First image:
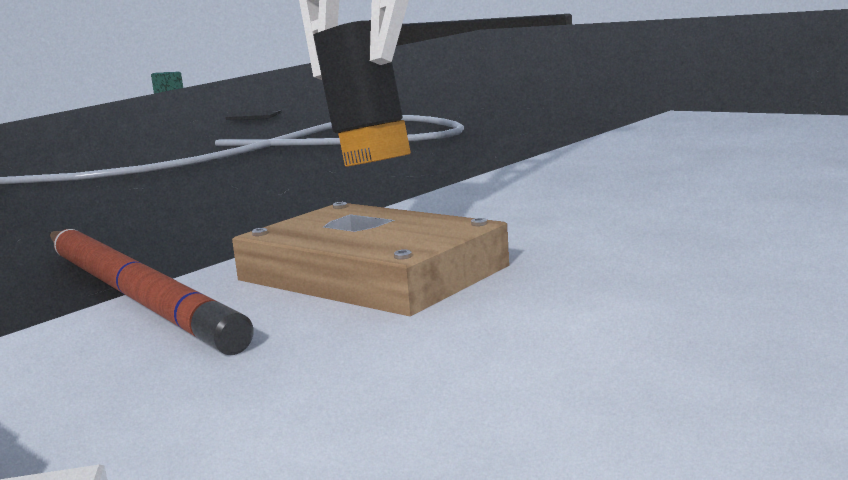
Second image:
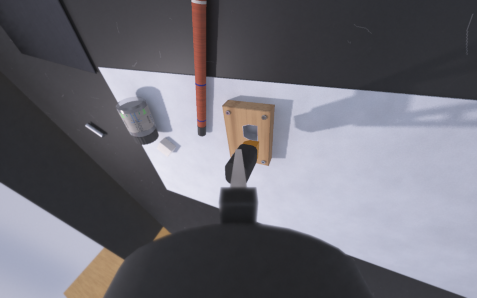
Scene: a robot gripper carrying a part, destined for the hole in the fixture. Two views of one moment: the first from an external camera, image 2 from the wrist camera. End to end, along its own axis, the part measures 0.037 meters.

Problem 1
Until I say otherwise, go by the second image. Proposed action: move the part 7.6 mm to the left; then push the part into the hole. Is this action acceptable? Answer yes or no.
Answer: No. Swing the part's back end 11 degrees away from the viewer, pivoting on its leading end. Then make that move, and slide it straight in.
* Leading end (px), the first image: (375, 161)
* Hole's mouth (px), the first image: (355, 223)
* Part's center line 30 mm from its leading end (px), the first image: (353, 54)
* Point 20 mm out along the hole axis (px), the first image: (348, 153)
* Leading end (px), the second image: (251, 148)
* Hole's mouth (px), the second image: (250, 132)
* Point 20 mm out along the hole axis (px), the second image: (242, 146)
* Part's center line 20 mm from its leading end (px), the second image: (243, 161)
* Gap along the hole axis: 16.9 mm
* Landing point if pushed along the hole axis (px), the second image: (257, 136)
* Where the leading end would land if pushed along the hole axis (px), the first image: (380, 218)
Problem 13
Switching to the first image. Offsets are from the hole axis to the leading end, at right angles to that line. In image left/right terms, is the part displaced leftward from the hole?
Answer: No
